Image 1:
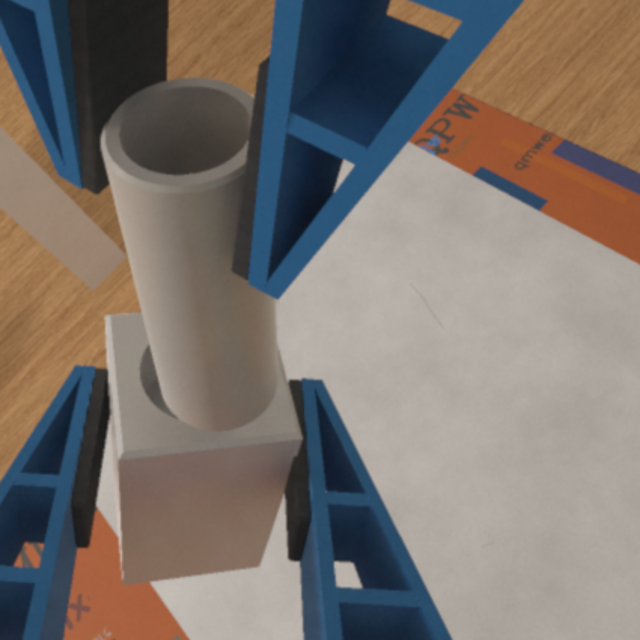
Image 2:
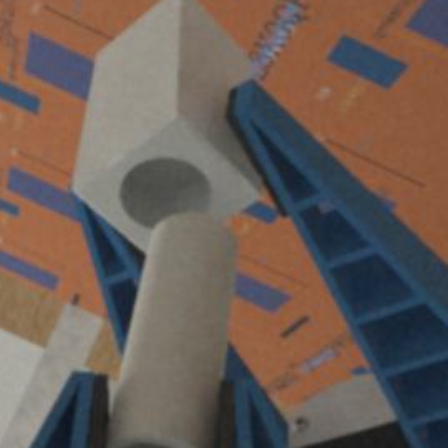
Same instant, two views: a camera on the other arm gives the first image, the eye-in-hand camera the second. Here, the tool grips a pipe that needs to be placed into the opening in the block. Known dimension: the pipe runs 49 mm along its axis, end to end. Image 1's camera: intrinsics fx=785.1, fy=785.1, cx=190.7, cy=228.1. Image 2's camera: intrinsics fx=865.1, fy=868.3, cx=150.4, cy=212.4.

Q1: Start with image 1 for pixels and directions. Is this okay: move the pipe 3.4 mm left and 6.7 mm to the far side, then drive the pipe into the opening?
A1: Not yet. Tilt the pipe's rear end 8.4° right, pivoting on its tip. Then make that move, and guide it straight in.

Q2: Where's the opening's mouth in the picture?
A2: (197, 370)

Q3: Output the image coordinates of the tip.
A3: (218, 377)

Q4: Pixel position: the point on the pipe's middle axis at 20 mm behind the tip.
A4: (207, 296)

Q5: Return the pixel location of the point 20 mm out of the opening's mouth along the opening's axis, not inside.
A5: (205, 296)

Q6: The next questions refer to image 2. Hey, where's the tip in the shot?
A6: (194, 245)

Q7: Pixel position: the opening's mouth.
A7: (165, 195)

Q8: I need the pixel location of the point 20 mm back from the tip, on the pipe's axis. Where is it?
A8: (180, 324)

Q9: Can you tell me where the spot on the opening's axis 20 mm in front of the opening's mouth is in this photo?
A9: (162, 262)

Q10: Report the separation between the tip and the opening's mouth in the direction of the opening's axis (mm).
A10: 9.8

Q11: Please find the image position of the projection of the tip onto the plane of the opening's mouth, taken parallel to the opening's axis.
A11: (195, 213)

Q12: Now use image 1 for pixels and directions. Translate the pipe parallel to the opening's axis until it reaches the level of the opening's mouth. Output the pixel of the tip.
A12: (213, 410)

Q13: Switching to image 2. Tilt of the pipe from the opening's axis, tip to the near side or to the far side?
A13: Near side

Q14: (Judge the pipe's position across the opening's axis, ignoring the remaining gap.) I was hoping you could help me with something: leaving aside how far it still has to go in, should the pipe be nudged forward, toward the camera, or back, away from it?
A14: forward
